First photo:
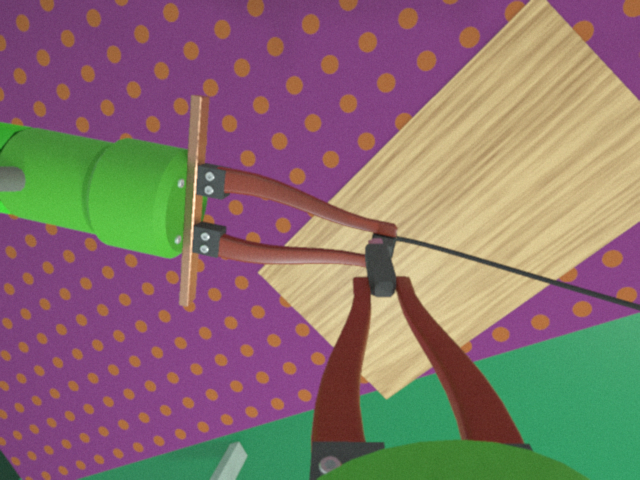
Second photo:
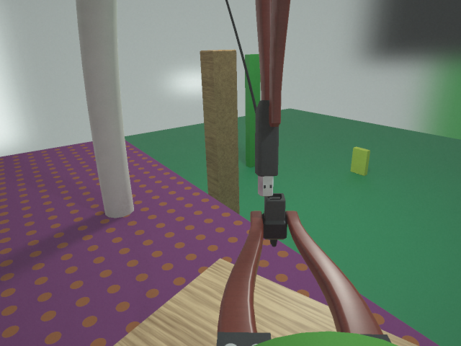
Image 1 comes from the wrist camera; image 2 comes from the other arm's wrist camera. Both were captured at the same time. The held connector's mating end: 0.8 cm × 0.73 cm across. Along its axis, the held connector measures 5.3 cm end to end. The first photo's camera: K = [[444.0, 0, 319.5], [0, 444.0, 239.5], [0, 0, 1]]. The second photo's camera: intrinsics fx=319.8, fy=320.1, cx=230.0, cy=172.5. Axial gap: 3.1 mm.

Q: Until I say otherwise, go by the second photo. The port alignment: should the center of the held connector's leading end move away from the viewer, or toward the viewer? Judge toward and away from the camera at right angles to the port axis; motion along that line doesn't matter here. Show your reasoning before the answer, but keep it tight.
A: The second photo: tip at (265, 194), port at (274, 196)
The first photo: tip at (374, 245), port at (380, 254)
Let g be the gap along the axis, d the offset away from the second photo's camera, and s the offset to the right in the second photo
s ≈ -5.2 mm
In the second photo it looks 0.9 mm out along the axis: 0.91 g + 0.41 d + 0.01 s = 0.9
In the first photo it looks -4.2 mm across the axis (right is positive): 1.0 d - 0.06 s = -4.2
Solving: g = 3.1 mm, d = -4.5 mm
Answer: away
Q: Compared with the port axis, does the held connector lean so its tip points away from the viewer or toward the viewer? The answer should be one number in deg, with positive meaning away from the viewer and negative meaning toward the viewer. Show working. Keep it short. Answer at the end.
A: If it were straight, the held connector would be seen about 66° from end-on
It's seen about 76° from end-on
Its back end leans 76 - 66 = 10° away from the viewer, so its tip points toward the viewer
Answer: -10
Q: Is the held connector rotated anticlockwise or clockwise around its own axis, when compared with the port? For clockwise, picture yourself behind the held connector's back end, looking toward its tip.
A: anticlockwise
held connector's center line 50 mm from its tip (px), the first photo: (383, 286)
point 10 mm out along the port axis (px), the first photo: (378, 260)
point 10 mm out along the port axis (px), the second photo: (275, 181)
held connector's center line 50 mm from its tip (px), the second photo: (267, 106)
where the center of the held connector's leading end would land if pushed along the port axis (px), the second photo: (265, 199)
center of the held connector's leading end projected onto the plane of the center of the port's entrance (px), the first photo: (375, 243)
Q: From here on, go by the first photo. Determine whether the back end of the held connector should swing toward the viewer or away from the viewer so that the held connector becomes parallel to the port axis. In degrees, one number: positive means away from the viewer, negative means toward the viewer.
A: 0
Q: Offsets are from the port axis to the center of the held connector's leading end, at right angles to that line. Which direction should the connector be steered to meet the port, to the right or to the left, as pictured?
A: It should be steered to the right.
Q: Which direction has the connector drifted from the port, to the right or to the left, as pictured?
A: It has drifted to the left.
